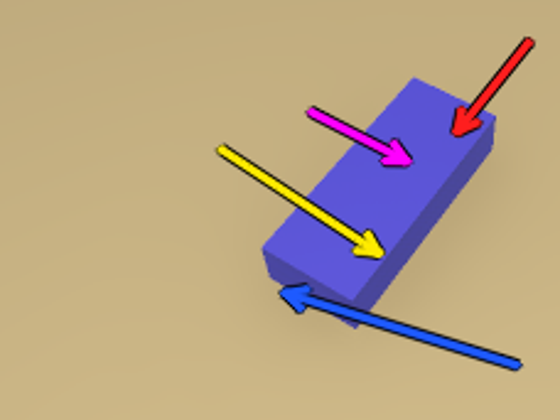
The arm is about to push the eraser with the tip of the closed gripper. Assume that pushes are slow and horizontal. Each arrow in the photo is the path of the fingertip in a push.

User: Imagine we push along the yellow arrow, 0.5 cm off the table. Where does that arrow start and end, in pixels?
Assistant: From [221, 149] to [378, 253]

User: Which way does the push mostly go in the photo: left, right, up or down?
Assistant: right

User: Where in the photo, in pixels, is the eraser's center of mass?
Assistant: [386, 194]

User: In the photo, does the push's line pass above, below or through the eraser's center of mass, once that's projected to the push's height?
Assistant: Below it

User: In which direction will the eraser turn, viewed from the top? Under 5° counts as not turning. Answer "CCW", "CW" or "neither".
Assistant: CCW
